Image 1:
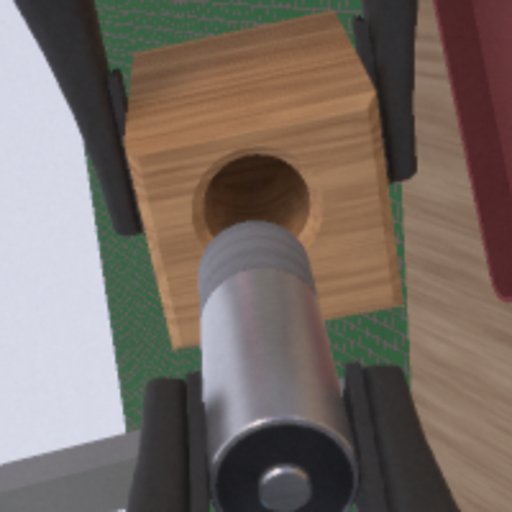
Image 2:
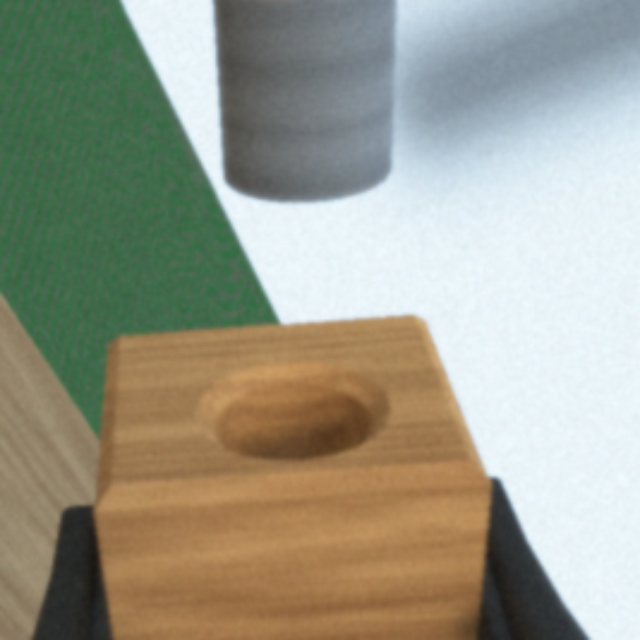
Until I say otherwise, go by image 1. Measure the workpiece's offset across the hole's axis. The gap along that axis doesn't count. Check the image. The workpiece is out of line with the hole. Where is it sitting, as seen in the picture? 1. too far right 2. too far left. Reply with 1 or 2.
2

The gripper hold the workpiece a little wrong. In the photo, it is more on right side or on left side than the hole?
Left side

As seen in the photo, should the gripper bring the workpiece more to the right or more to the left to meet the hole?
It should bring it more to the right.
